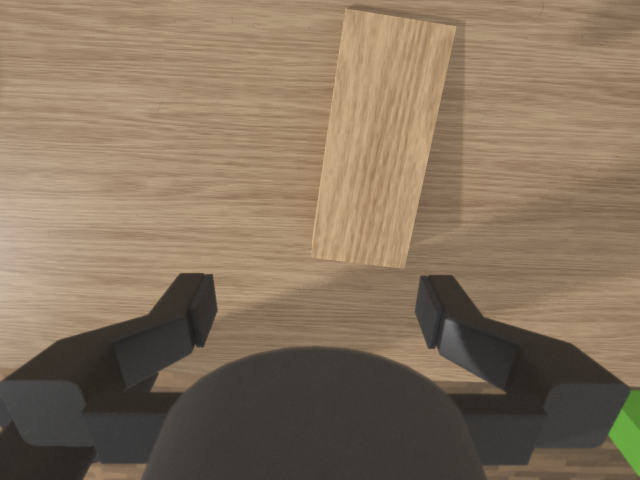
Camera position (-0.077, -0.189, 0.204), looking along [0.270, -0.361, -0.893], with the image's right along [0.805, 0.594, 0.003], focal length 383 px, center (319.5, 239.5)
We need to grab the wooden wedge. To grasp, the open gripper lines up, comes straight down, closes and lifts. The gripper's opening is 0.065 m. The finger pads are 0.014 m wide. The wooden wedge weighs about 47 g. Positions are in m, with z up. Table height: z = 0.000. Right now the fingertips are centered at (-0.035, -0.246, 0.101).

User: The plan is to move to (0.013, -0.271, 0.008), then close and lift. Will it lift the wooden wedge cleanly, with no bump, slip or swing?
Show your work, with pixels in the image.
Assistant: Open fingertips: (304, 269) and (413, 270)
Their height above the table: 0.008 m
Way in: clear.
Between the pads: nothing. They close 0.003 m to the side of it.
Answer: No
